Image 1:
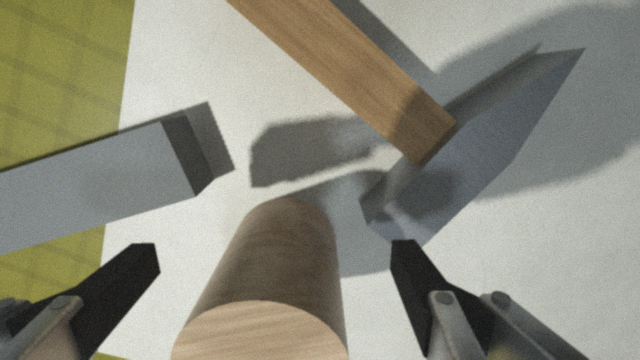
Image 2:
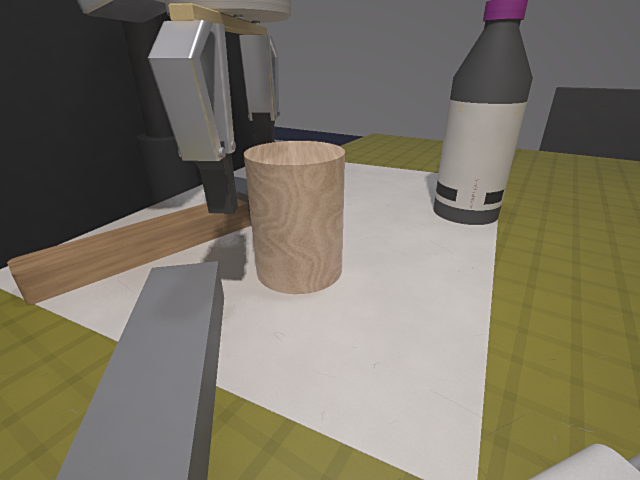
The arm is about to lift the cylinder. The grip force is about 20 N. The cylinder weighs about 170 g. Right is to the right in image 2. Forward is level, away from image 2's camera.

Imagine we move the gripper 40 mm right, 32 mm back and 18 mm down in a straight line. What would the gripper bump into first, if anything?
The cylinder
